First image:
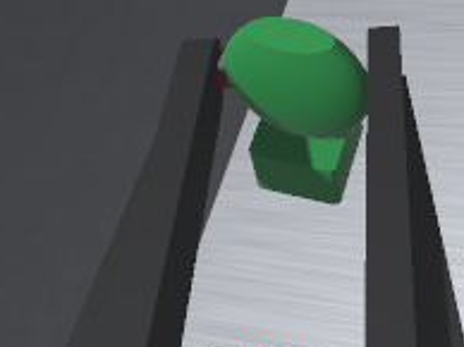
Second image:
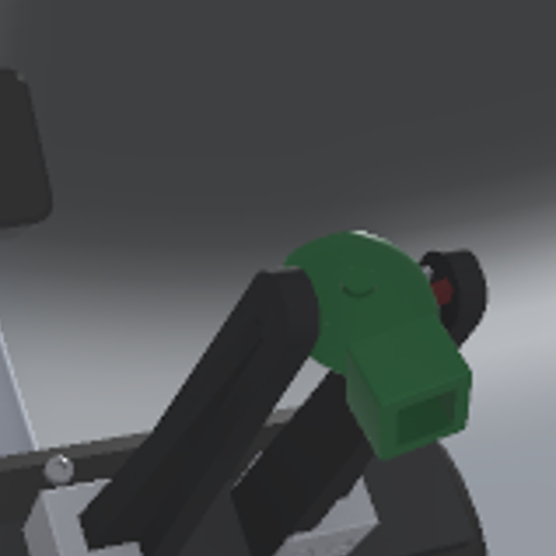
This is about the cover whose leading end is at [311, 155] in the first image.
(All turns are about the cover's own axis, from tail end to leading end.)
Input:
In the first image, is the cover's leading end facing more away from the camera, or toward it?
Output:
Away
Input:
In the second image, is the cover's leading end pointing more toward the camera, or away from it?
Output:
Toward
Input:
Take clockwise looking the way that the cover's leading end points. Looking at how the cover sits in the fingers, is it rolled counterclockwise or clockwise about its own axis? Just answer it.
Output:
Clockwise
